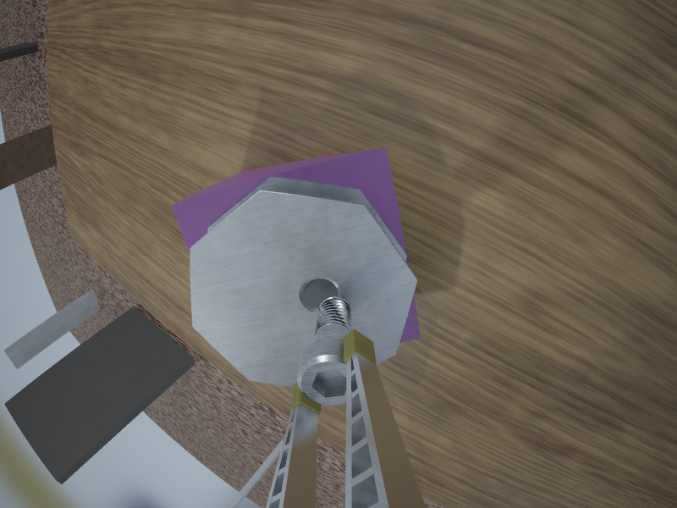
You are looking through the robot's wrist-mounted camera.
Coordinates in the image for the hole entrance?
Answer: [320, 295]

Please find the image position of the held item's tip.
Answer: [334, 310]

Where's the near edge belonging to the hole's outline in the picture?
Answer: [320, 279]

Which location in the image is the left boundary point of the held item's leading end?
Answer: [319, 309]

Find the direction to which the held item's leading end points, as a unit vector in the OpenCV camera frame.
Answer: [0.02, -0.37, 0.93]

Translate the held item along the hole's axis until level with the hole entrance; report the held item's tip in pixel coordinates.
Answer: [334, 308]

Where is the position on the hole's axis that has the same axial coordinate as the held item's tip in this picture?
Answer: [320, 296]

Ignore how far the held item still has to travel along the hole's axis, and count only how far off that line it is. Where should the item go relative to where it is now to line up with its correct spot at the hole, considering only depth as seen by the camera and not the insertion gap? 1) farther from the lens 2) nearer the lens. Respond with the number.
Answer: 2

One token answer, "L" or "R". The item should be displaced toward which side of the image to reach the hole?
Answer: L

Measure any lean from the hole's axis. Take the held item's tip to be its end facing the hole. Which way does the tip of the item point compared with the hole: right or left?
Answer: Right

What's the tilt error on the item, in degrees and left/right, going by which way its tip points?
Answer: 2° right

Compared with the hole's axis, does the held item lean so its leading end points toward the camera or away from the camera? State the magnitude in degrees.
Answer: 2° away

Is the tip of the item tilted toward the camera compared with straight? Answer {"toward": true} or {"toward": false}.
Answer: {"toward": false}
